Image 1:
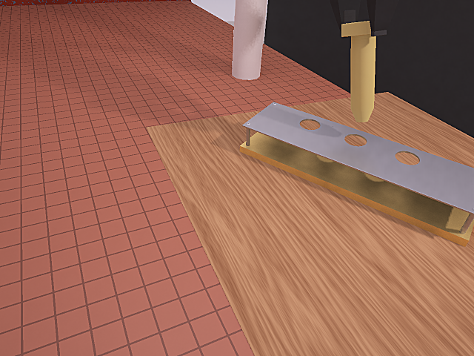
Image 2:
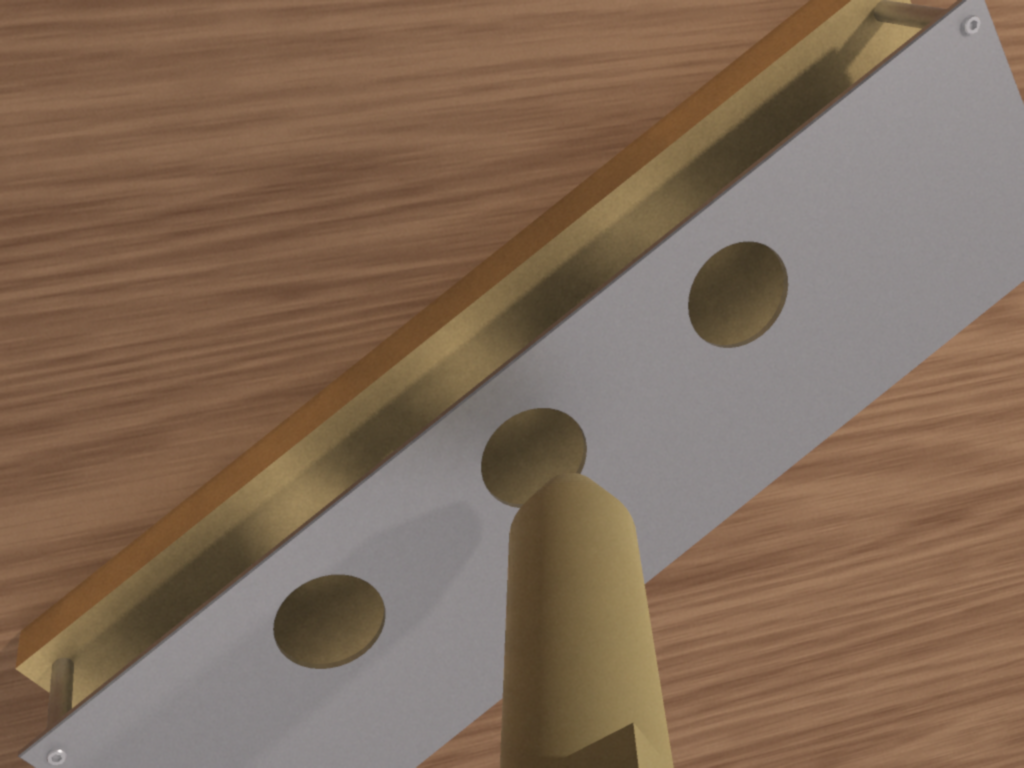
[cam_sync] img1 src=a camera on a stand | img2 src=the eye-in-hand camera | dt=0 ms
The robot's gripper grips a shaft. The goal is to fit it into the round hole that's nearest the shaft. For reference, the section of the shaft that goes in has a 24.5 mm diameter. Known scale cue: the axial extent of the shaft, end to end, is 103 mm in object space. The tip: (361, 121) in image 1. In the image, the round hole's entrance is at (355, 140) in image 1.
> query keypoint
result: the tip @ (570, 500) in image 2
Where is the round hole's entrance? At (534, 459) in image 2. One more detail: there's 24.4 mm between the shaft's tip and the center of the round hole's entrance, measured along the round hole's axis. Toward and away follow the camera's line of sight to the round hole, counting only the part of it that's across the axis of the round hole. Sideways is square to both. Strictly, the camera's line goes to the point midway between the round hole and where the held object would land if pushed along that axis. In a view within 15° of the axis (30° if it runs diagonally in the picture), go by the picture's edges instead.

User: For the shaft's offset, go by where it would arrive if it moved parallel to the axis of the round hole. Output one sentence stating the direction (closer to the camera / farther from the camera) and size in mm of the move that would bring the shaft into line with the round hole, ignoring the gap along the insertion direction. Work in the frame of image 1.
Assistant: Move it 2.6 mm closer to the camera.
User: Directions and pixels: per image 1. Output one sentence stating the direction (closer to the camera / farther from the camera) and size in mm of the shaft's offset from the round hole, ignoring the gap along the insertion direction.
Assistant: The shaft is 2.6 mm farther from the camera.
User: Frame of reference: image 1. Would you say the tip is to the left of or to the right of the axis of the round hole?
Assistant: right
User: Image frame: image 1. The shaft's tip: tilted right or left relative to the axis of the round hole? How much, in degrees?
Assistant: right, 12°
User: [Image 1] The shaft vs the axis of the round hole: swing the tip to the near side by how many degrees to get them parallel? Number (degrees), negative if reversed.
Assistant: -15
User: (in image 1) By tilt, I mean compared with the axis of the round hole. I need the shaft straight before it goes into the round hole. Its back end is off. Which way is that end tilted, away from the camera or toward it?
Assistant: Away from the camera.
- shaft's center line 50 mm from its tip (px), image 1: (362, 75)
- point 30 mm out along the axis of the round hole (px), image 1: (361, 117)
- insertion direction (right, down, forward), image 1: [0.00, 0.77, 0.64]
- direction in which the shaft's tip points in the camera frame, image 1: [0.11, 0.92, 0.36]
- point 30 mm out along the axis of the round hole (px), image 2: (584, 526)
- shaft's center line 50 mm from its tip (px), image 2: (579, 656)
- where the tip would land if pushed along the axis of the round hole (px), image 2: (531, 447)
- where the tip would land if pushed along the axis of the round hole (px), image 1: (357, 139)
